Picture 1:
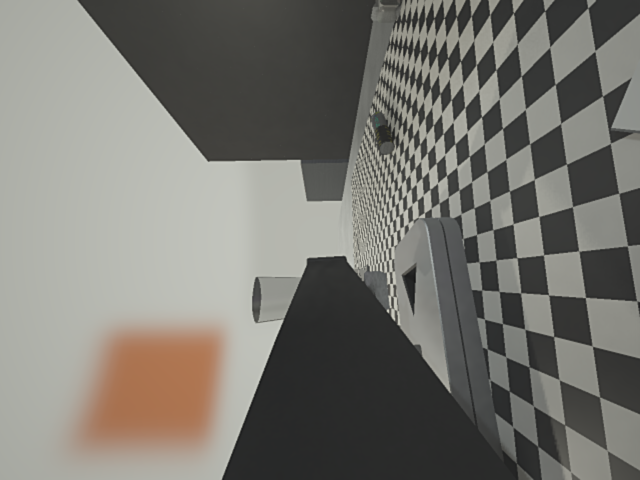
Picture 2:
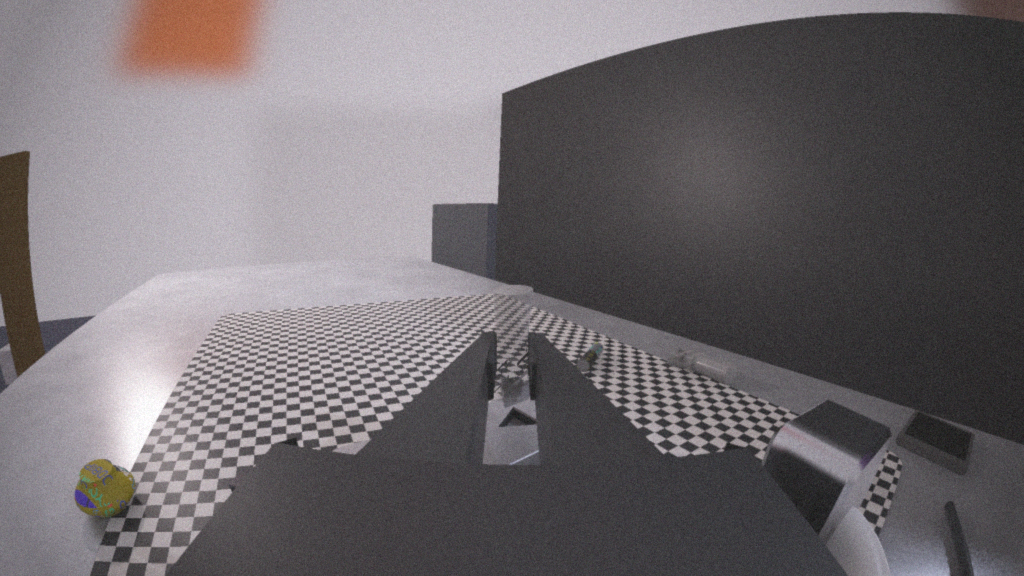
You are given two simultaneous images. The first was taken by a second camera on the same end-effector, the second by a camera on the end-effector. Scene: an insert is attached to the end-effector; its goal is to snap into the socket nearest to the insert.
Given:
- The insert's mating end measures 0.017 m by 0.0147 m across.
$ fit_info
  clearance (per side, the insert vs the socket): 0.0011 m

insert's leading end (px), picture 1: (385, 291)
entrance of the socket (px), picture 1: (410, 284)
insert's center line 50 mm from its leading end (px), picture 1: (271, 298)
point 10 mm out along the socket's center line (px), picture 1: (386, 284)
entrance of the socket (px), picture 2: (518, 418)
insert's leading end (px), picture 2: (511, 400)
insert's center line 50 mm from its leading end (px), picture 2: (512, 303)
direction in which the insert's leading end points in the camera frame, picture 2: [-0.01, 0.97, 0.24]
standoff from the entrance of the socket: 10 mm
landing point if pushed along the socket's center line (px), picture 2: (511, 417)
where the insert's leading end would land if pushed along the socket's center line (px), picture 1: (408, 291)
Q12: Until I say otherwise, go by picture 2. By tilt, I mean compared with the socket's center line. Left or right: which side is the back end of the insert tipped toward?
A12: Left
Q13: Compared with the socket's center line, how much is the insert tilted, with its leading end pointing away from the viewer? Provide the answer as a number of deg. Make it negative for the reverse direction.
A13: 2
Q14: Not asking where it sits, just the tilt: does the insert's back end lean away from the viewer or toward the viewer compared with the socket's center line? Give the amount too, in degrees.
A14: toward, 2°
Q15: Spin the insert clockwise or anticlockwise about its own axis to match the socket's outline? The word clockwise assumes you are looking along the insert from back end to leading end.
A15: clockwise
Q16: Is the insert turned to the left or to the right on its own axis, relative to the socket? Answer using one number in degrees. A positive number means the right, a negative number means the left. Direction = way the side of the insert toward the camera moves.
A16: 26
